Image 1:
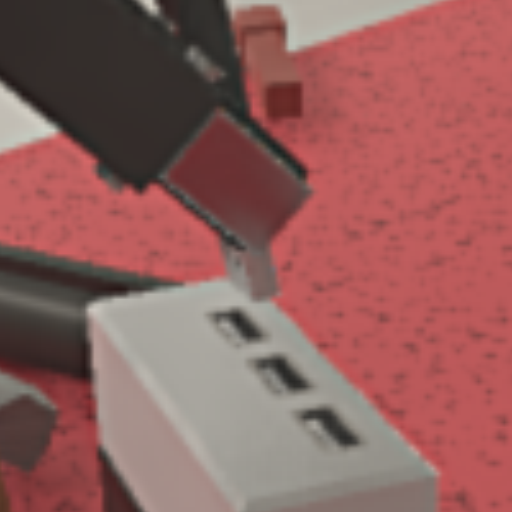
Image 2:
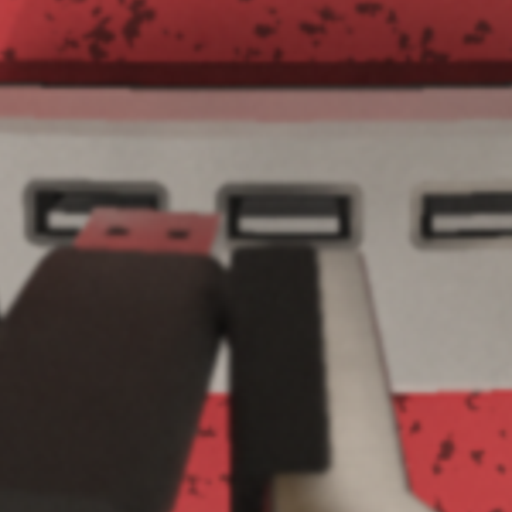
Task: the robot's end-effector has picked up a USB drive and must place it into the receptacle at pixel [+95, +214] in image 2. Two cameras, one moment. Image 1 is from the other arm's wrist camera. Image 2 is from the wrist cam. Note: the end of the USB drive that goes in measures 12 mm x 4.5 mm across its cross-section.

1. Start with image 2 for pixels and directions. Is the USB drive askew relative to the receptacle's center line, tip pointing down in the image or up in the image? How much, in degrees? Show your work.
Tip at x=159, y=232
30 mm back along its center line: x=88, y=386
If it were straight, that would be at x=118, y=328
The difference has a component of 61.2 px down in the image
At about 13.2 px/mm, that's 61.2 / 13.2 = 4.6 mm
Its tail end leans asin(4.6 / 30) = 9° that way, so its tip points up in the image
Answer: Up, 9 degrees
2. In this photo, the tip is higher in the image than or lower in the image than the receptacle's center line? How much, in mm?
Higher, 0.4 mm
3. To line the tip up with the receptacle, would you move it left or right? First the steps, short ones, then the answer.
Tip at x=159, y=232, receptacle at x=95, y=214
Gap along the axis ≈ 9.0 mm
Pushed straight in, it lands at x=168, y=212
Its miss has a component of 72.3 px right
Scale that way ≈ 10.2 px/mm
Offset = 72.3 / 10.2 = 7.1 mm
Answer: Left
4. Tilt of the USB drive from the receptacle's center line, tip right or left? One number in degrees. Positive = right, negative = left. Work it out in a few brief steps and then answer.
Tip at x=159, y=232
30 mm back along its center line: x=88, y=386
If it were straight, that would be at x=118, y=328
The difference has a component of 31.6 px left
At about 14.17 px/mm, that's 31.6 / 14.17 = 2.2 mm
Its tail end leans asin(2.2 / 30) = 4° that way, so its tip points right
Answer: 4
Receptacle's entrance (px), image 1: x=238, y=326
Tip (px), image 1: x=254, y=288
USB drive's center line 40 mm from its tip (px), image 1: x=194, y=20
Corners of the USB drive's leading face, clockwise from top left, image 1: x=227, y=281, x=254, y=272, x=281, y=295, x=253, y=304
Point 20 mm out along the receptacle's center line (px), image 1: x=232, y=202
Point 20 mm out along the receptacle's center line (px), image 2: x=62, y=264
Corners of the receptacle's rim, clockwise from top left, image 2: x=34, y=189, x=158, y=192, x=158, y=239, x=34, y=235
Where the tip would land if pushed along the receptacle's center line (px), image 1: x=256, y=343
